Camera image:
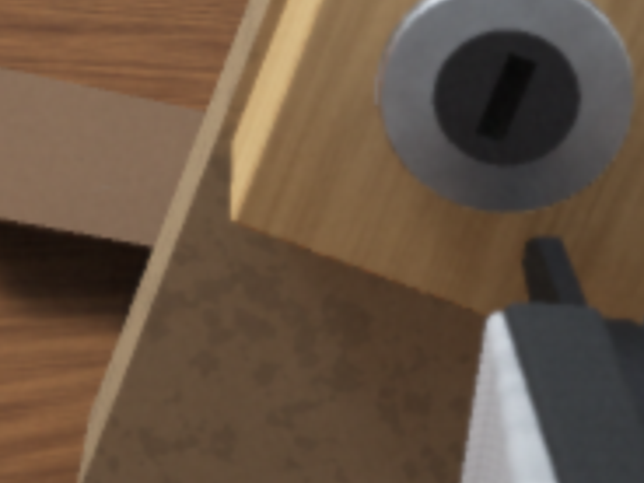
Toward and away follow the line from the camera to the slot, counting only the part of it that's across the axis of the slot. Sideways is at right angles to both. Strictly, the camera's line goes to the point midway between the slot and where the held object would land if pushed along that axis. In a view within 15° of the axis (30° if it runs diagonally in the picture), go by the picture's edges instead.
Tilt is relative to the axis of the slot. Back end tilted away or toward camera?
away

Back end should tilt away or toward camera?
toward

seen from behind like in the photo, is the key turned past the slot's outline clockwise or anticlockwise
anticlockwise

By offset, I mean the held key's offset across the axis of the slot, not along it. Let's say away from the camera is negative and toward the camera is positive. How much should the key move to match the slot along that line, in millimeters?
+16.6 mm

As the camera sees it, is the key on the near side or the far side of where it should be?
the far side
